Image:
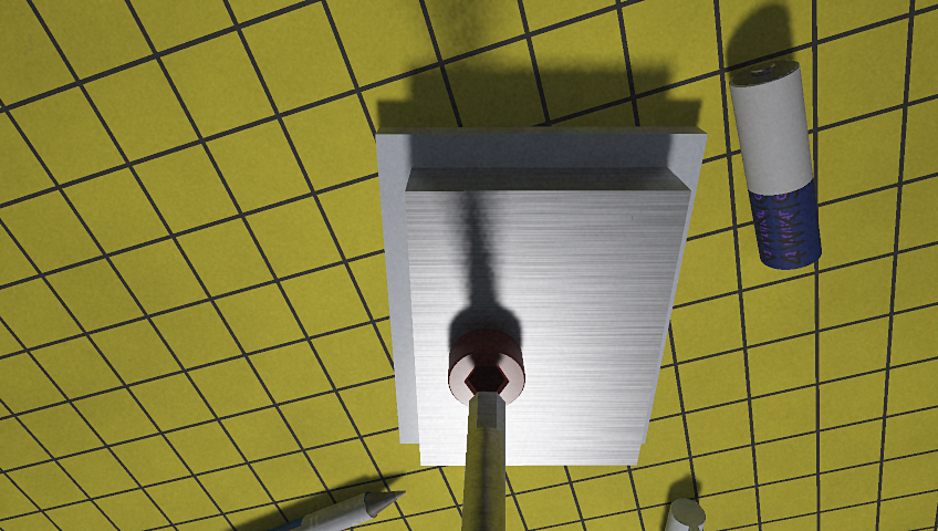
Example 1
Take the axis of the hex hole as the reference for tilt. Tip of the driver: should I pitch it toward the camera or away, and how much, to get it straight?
Away, 13.5°
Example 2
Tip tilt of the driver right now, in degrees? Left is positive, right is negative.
-3.8°
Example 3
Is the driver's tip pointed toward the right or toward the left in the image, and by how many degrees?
Toward the right, 3.8°
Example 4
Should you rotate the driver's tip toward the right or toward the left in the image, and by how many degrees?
Toward the left, 3.8°
